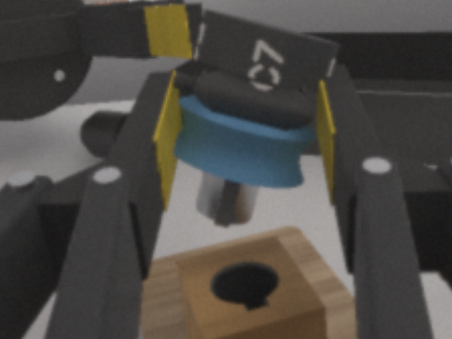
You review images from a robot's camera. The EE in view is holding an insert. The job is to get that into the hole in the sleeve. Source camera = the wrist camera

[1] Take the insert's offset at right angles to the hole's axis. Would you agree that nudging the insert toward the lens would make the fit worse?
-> No
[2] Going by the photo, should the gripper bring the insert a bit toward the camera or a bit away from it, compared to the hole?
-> A bit toward the camera, 15.9 mm.
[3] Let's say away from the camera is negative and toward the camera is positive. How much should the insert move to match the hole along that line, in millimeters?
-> +15.9 mm
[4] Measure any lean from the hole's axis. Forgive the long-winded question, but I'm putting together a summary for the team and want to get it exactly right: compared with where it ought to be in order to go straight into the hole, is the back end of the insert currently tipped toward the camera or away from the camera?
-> Away
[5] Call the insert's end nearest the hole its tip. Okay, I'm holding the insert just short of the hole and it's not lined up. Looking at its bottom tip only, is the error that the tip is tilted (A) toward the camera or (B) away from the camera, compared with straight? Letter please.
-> A
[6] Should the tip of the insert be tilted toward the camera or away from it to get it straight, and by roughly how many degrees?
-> Away from the camera, 7°
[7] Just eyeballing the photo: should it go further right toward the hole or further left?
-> It should go further right.
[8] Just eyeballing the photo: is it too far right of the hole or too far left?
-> It's too far left.
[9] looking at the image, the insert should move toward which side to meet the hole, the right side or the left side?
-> the right side
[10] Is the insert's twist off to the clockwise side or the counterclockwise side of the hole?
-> clockwise
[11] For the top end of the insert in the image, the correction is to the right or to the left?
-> left
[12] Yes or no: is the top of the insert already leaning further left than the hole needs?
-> no
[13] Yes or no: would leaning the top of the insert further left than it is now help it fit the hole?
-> yes
